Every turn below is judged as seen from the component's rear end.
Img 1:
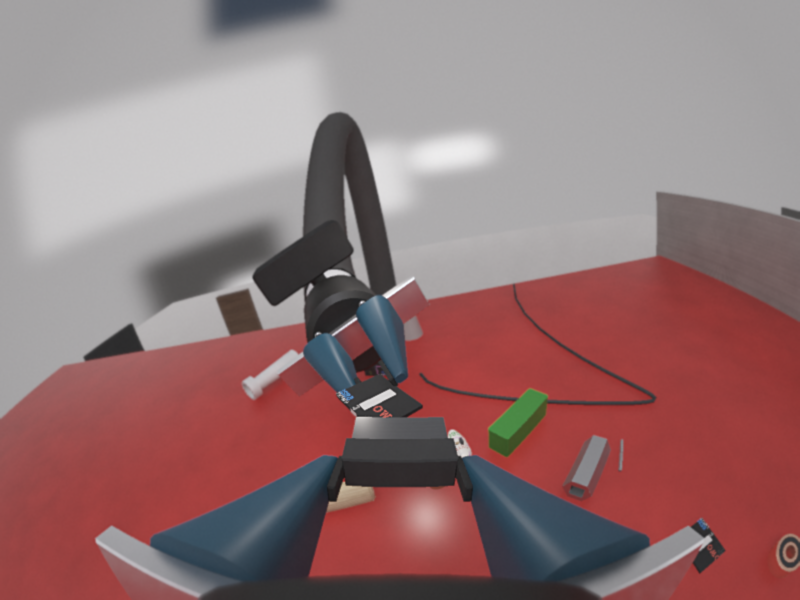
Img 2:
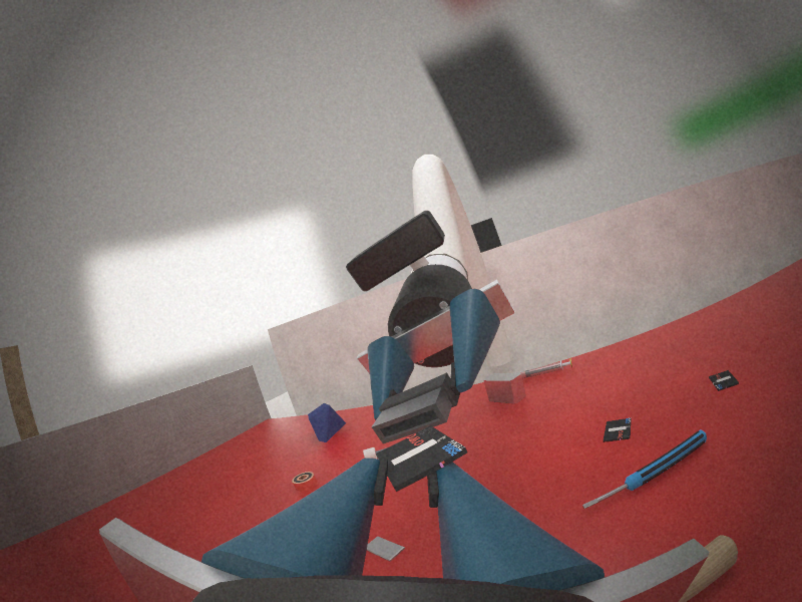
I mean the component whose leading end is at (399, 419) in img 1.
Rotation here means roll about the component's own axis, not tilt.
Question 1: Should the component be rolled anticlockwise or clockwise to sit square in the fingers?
clockwise

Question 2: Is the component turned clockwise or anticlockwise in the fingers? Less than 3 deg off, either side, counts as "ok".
anticlockwise
